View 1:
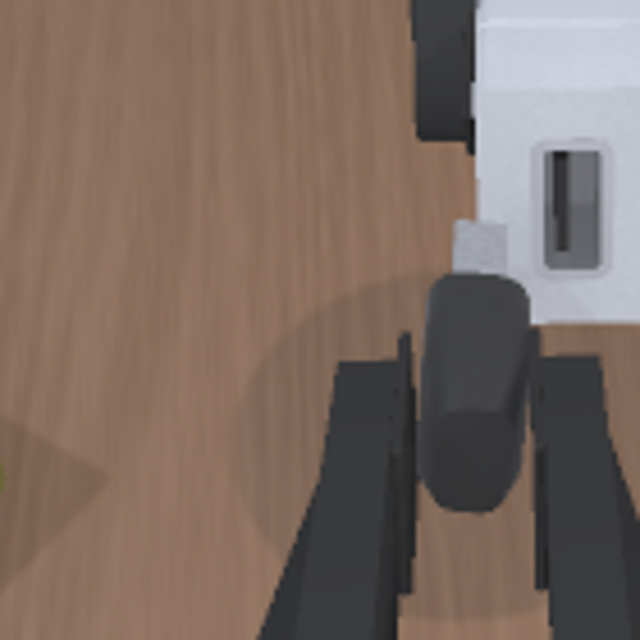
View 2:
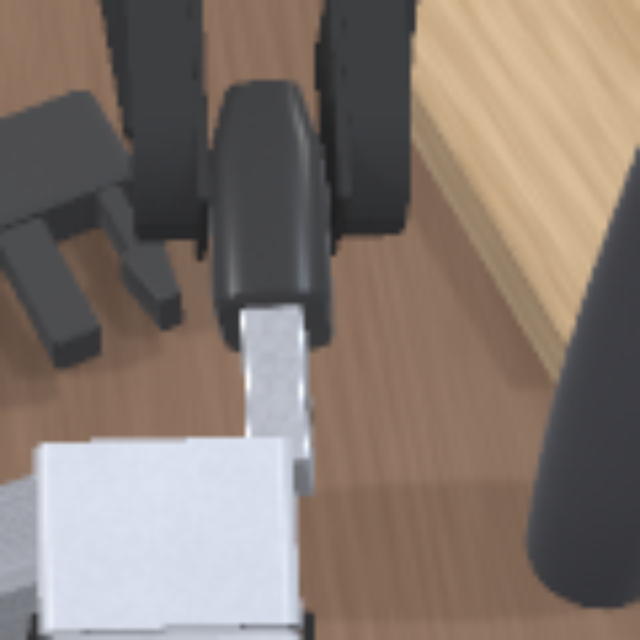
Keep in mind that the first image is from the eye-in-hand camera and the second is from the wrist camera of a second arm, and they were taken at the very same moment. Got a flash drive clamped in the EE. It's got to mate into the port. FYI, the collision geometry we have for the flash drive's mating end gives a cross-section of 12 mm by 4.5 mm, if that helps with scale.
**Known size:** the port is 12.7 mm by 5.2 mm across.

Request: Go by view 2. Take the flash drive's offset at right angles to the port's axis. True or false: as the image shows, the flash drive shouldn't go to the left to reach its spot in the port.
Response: False
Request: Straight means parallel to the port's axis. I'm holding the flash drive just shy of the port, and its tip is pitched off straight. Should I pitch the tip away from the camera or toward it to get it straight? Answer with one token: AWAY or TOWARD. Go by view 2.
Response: TOWARD
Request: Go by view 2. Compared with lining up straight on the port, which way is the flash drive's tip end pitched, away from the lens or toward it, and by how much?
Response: Away from the lens, 4°
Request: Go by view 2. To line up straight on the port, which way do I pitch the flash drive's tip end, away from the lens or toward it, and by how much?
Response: Toward the lens, 4°
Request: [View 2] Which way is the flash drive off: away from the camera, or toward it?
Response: away
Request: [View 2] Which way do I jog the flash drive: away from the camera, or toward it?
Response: toward
